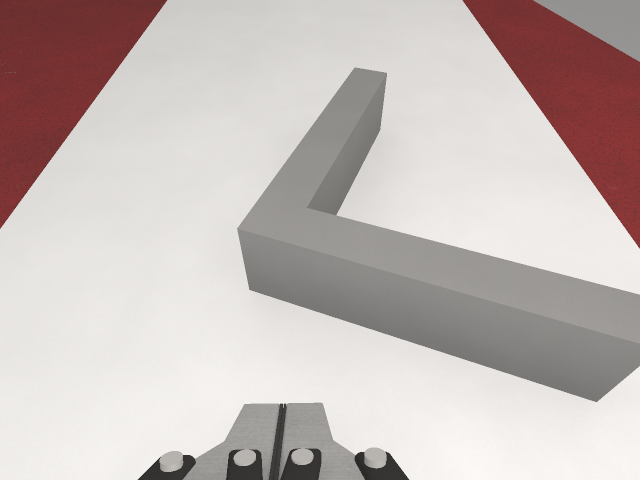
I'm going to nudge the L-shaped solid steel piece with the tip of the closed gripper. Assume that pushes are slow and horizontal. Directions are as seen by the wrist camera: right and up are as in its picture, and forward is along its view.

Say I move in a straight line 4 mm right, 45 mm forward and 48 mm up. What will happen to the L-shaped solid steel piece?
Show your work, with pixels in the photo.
The push goes from (284, 439) to (305, 257).
In the photo, it goes mostly up.
The center of mass is at (372, 216). Projected to the push's height, it's at (370, 228).
The push's line passes left of the center of mass.
Pushing up, left of the center of mass, turns it clockwise.
Answer: It slides, and turns clockwise by about 10° (seen from above).
